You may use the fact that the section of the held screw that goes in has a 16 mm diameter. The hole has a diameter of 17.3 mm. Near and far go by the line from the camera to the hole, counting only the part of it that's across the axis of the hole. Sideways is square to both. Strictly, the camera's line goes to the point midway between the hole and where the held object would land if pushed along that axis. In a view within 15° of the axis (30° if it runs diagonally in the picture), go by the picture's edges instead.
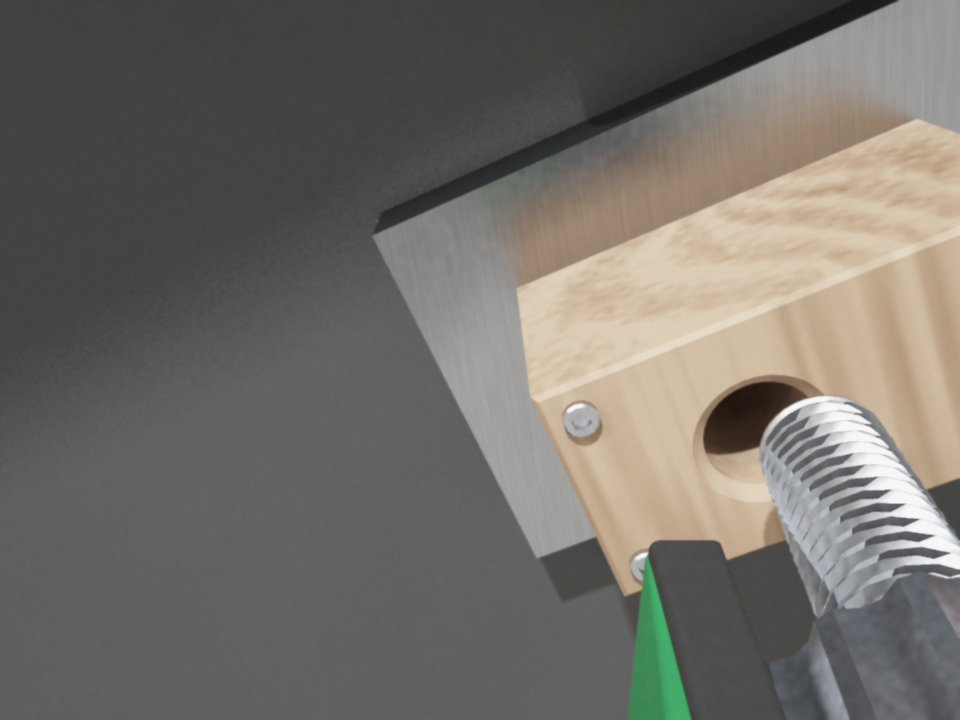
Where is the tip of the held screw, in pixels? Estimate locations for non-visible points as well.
(820, 447)
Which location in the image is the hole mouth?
(765, 440)
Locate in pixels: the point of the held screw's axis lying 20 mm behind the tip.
(865, 536)
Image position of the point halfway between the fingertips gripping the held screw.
(918, 638)
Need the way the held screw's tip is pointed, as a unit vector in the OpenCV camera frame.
[0.10, -0.41, 0.91]
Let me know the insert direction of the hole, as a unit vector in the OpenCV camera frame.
[0.00, -0.41, 0.91]
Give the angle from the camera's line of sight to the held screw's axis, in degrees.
32
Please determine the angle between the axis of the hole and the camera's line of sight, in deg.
33
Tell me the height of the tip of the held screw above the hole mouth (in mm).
14.9
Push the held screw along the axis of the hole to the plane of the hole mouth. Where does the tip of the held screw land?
(784, 396)
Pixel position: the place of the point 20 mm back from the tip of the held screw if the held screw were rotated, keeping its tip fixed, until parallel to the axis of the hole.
(883, 537)
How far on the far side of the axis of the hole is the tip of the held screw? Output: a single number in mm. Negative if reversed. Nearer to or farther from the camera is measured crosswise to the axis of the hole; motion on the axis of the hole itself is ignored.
-4.8
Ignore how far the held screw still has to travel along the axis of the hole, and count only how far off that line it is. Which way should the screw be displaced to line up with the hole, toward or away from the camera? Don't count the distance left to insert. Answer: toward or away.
away
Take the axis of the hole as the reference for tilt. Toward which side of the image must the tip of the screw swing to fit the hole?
Left
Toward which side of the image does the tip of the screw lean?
Right
